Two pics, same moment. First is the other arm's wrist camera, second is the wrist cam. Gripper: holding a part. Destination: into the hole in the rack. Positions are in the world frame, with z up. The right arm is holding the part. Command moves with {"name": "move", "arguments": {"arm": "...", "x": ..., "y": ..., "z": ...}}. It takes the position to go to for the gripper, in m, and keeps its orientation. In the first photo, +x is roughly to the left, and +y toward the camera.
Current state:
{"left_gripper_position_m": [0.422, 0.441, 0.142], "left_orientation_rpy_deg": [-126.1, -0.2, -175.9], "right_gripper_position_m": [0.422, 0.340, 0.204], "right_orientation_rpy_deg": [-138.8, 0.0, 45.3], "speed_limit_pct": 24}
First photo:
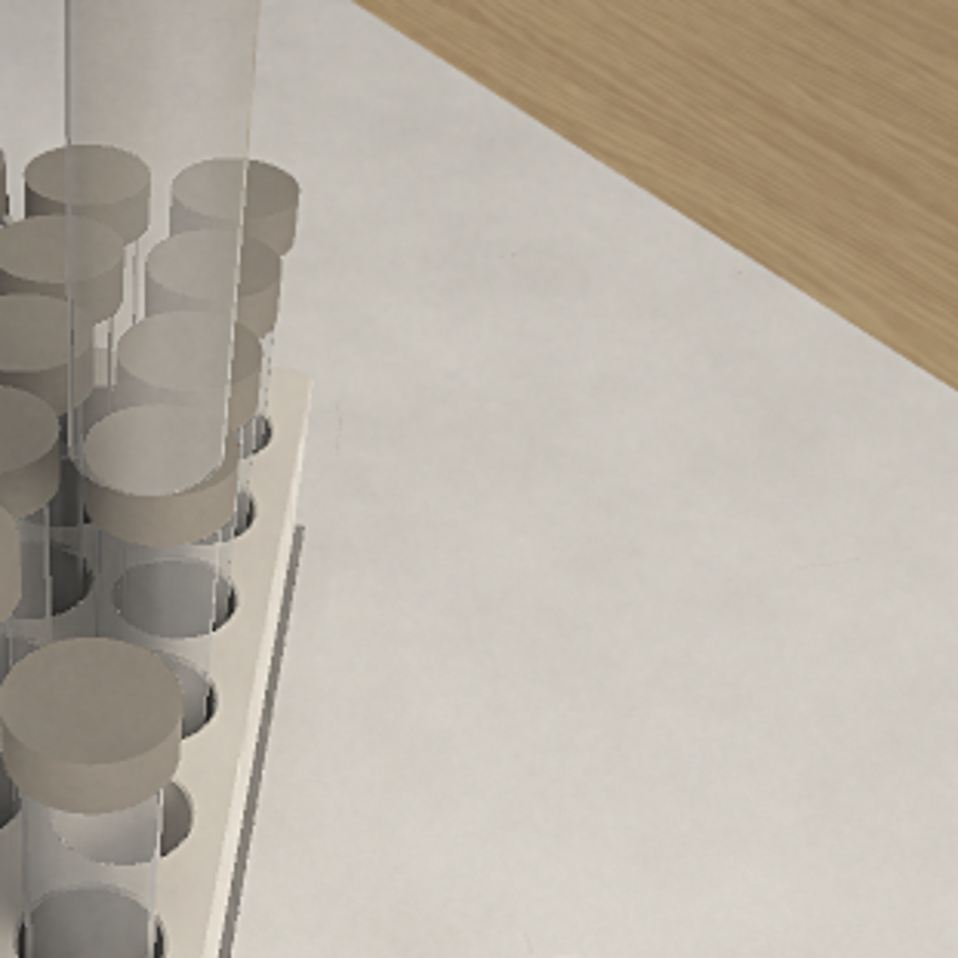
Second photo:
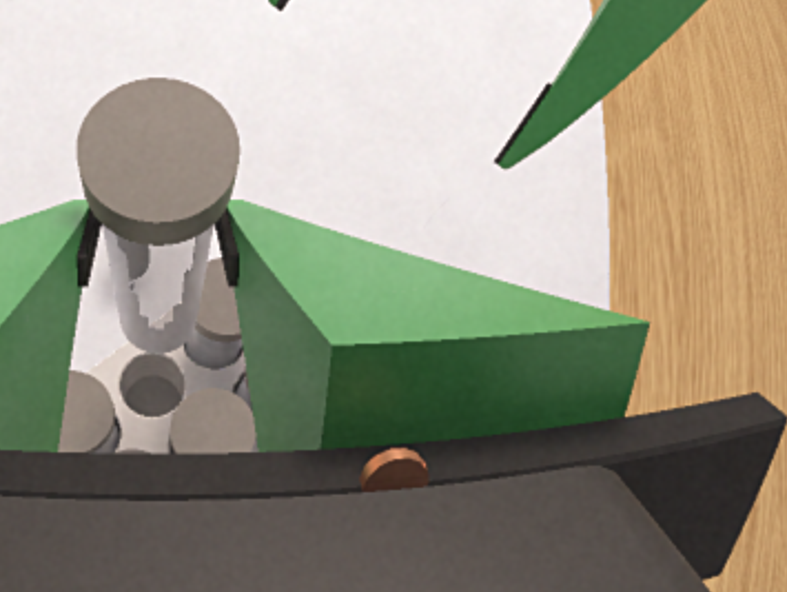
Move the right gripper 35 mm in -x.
{"name": "move", "arguments": {"arm": "right", "x": 0.387, "y": 0.340, "z": 0.204}}

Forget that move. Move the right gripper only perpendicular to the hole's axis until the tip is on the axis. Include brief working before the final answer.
Now at [0.422, 0.340, 0.204]
Move by [0.002, -0.005, 0.000]
x: 0.422 + 0.002 = 0.424
y: 0.340 - 0.005 = 0.335
z: 0.204 + 0.000 = 0.204
So: {"name": "move", "arguments": {"arm": "right", "x": 0.424, "y": 0.335, "z": 0.204}}
